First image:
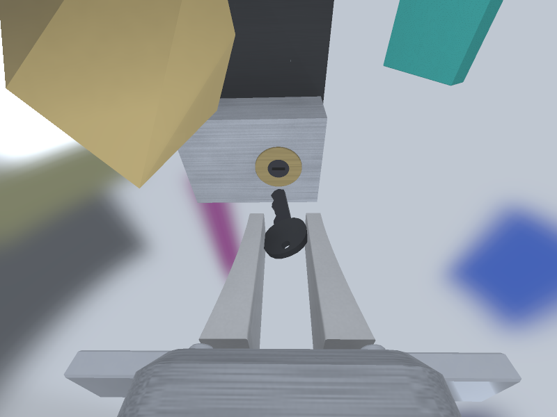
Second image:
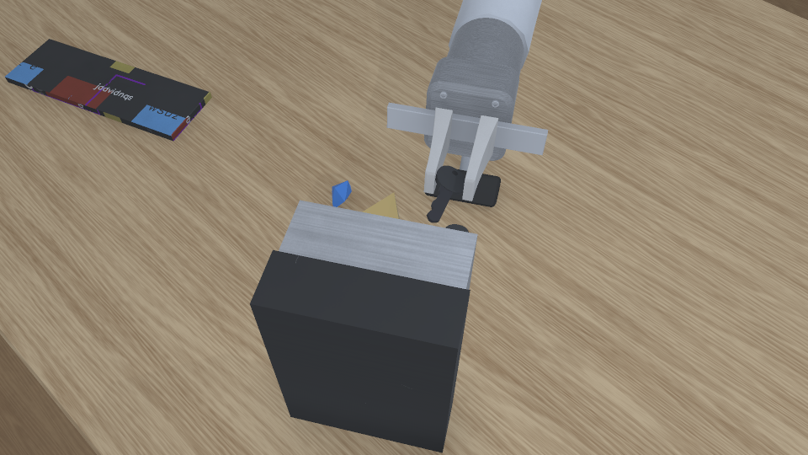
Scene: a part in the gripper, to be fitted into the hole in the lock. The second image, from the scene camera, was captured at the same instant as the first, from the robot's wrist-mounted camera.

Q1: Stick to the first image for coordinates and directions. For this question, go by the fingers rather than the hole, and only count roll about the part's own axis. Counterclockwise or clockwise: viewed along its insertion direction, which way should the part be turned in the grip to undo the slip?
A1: It should be turned clockwise in the grip.

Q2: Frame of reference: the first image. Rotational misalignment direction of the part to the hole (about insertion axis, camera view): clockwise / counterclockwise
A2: counterclockwise

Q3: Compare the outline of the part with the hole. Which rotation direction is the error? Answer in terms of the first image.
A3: Counterclockwise

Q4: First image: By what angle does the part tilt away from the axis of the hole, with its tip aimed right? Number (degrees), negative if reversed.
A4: -6

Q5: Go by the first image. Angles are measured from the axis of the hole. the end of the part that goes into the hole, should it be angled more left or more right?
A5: right

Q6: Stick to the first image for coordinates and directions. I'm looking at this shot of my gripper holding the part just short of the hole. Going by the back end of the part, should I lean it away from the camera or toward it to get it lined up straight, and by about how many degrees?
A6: Away from the camera, 10°

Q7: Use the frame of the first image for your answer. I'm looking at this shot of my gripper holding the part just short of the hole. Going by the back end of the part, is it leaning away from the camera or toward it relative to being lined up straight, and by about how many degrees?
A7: Toward the camera, 10°

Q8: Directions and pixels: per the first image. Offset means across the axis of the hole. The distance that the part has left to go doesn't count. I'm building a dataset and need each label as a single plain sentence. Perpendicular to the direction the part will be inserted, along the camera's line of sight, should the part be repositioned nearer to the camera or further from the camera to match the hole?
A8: It should be repositioned further from the camera.

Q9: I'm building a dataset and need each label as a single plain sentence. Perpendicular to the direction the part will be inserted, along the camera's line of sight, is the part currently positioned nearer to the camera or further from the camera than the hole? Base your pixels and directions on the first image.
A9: It is positioned nearer to the camera.
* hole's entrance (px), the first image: [278, 168]
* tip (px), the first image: [277, 191]
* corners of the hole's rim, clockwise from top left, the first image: [271, 167], [285, 167], [285, 170], [271, 170]
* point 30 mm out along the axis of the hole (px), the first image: [277, 198]
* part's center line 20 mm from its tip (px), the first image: [280, 211]
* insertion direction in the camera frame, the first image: [0.02, -0.71, 0.71]
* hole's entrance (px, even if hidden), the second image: [420, 256]
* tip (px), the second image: [430, 220]
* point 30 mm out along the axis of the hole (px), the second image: [431, 214]
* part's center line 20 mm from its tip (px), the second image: [441, 199]
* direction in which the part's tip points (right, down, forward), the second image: [-0.34, 0.64, -0.69]
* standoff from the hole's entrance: 29.0 mm
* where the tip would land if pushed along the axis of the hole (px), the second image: [420, 261]
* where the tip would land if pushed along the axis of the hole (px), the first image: [278, 162]
